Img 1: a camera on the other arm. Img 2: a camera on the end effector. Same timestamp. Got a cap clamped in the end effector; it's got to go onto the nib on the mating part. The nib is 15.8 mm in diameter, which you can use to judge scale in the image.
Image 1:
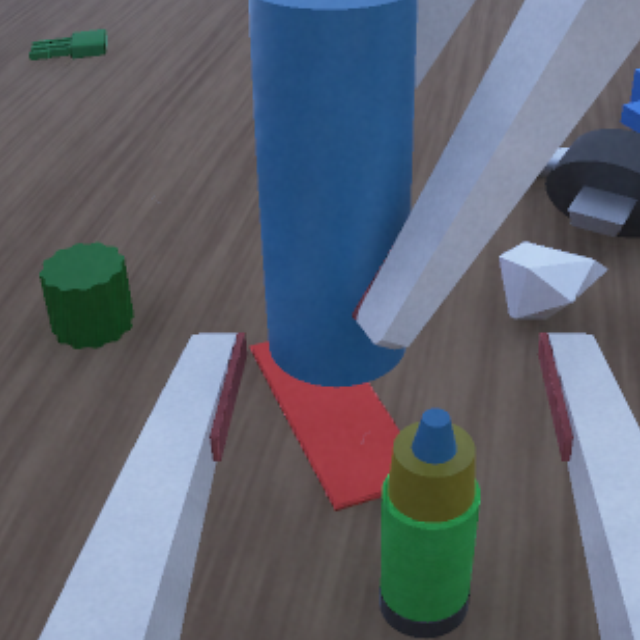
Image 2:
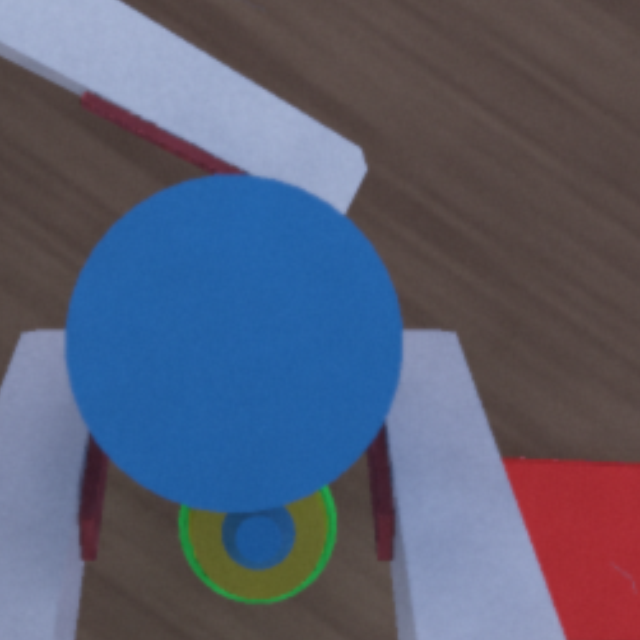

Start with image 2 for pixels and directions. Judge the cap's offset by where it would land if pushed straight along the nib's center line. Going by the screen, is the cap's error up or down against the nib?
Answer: The error is up on the screen.
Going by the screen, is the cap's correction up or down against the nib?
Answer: The correction is down on the screen.
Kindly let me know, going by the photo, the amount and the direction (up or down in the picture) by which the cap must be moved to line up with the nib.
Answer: Down, 18.3 mm
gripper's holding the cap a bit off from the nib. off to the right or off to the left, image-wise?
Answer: to the left
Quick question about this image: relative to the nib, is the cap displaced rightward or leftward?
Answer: It's displaced leftward.
